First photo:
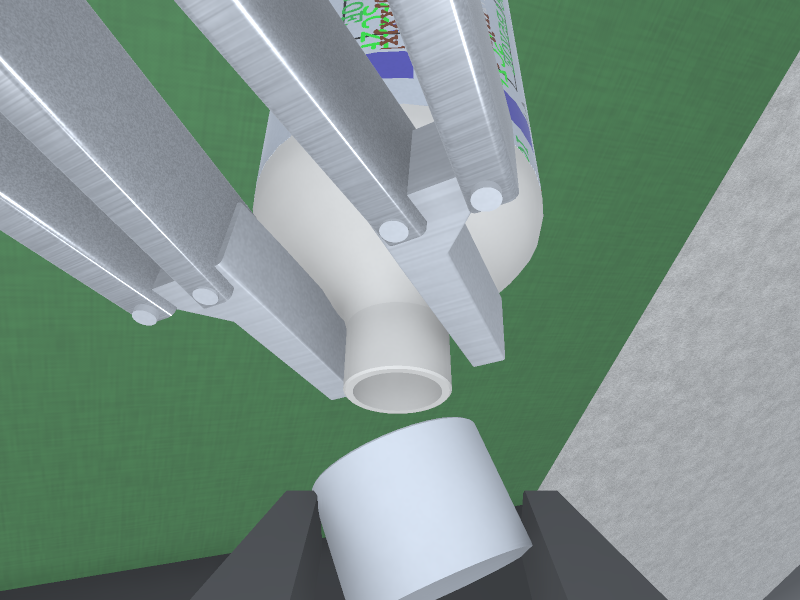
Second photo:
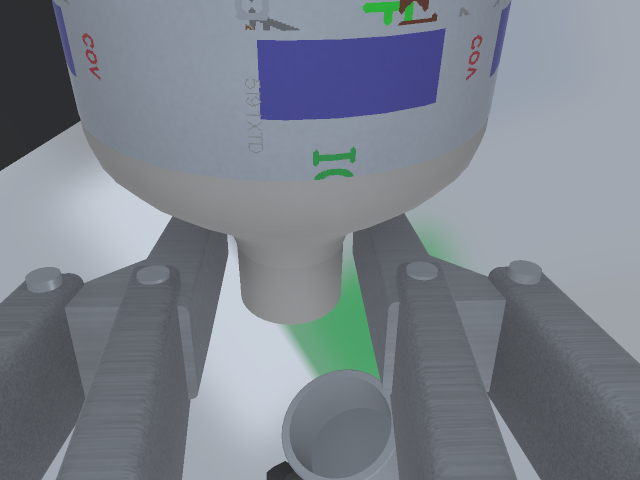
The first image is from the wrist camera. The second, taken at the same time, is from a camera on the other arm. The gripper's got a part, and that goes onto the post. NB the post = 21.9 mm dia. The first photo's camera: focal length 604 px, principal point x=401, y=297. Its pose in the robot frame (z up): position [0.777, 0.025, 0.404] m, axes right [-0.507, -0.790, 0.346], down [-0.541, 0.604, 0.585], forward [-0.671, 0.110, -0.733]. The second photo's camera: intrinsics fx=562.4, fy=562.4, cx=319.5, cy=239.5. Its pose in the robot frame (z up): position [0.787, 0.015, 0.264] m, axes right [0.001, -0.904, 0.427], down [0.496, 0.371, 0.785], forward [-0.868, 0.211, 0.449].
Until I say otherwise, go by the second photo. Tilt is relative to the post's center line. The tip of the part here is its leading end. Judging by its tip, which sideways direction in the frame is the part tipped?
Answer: Left

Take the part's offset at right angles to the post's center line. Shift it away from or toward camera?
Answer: Away

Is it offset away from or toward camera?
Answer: Toward

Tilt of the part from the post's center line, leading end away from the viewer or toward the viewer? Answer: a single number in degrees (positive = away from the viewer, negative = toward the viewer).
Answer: -13
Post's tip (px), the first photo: x=397, y=392
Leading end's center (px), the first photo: x=395, y=459
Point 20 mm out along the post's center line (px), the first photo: x=397, y=493
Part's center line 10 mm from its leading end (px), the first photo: x=420, y=523
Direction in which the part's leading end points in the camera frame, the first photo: [-0.37, -0.79, 0.49]
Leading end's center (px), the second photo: x=339, y=424
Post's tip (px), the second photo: x=291, y=292
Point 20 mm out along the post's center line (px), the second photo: x=292, y=356
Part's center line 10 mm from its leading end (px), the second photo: x=350, y=443
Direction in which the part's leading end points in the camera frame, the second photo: [-0.29, -0.65, -0.70]
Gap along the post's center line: 21 mm
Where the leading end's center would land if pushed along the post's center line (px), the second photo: x=343, y=354
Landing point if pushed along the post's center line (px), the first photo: x=396, y=339
